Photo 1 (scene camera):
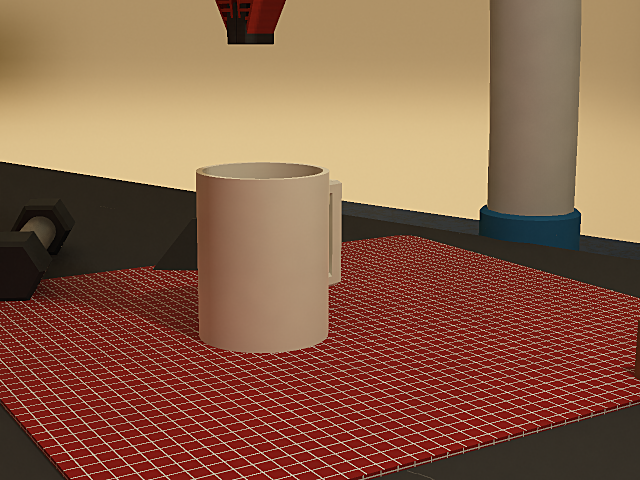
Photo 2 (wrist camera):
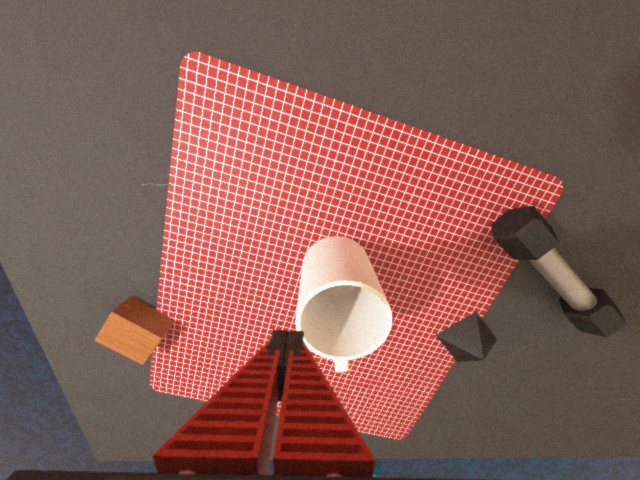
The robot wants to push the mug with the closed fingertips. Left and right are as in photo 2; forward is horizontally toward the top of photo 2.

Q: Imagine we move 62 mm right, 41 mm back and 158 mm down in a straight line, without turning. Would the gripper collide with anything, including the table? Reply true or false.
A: true
